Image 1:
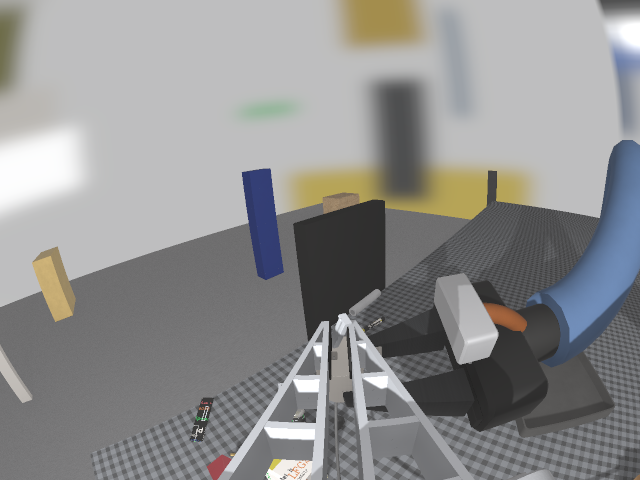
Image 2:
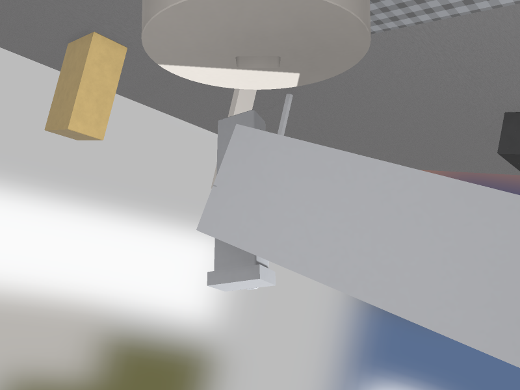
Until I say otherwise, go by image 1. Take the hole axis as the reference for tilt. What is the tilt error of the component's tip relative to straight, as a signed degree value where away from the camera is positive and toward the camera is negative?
+2°

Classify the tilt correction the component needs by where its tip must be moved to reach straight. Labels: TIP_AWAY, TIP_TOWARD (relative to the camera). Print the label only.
TIP_TOWARD

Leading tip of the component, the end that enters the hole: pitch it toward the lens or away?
Toward the lens

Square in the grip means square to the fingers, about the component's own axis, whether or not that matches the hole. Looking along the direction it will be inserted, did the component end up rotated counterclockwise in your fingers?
Yes

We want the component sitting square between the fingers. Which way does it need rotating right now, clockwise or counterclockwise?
It needs rotating clockwise, by 27°.

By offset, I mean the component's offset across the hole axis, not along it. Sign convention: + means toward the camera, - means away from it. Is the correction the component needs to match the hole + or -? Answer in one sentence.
The correction is +.

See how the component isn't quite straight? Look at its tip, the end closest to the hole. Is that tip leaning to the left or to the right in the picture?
Left

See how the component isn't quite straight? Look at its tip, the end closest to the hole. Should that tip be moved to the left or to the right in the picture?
Right

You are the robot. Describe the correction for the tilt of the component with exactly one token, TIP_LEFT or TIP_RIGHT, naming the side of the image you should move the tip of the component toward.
TIP_RIGHT

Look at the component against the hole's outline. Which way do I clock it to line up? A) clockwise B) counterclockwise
A

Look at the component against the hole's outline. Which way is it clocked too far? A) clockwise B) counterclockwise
B

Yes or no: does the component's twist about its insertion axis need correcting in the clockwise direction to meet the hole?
Yes
